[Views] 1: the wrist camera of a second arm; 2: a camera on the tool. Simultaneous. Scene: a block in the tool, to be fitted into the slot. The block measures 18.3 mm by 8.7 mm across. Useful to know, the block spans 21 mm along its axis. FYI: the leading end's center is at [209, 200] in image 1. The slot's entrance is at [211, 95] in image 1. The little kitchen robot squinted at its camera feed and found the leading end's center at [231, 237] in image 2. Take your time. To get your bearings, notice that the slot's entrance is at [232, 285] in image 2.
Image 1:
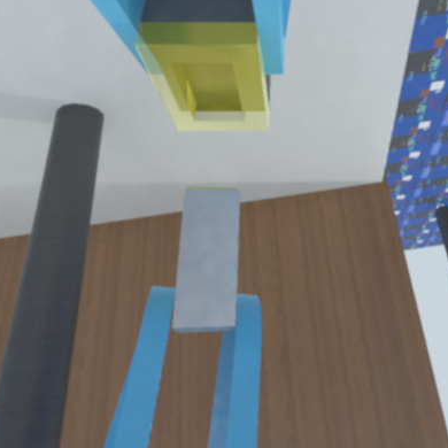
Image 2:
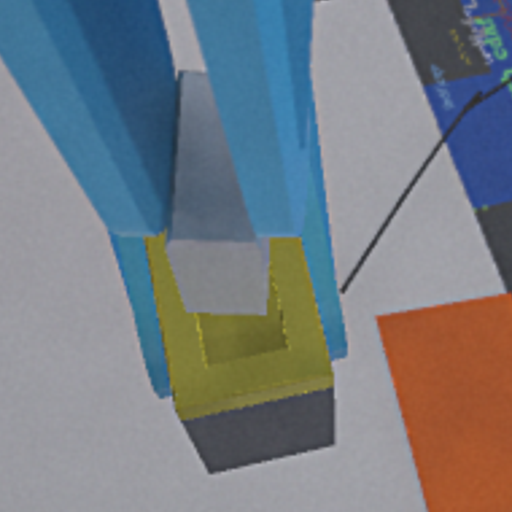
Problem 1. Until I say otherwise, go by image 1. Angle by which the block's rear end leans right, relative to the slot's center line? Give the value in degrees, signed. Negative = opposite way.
3

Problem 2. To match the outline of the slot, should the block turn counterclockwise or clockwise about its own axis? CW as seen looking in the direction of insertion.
counterclockwise

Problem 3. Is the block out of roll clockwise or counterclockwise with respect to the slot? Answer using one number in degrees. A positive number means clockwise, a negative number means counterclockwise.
14

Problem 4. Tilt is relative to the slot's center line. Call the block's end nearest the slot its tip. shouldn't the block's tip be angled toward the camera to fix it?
no

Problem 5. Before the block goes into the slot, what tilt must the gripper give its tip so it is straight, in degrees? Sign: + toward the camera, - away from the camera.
-5°

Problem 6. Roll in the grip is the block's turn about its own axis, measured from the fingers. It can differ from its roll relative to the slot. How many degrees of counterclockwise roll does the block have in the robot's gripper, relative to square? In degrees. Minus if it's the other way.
1

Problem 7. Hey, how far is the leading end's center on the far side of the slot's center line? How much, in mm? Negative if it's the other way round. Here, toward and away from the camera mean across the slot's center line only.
3
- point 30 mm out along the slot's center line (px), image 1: [191, 250]
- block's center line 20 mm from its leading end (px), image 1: [201, 324]
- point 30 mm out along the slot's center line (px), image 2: [203, 172]
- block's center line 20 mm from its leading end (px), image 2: [218, 160]
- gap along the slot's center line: 20 mm
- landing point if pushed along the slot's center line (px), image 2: [246, 306]
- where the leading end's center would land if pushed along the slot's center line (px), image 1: [220, 104]
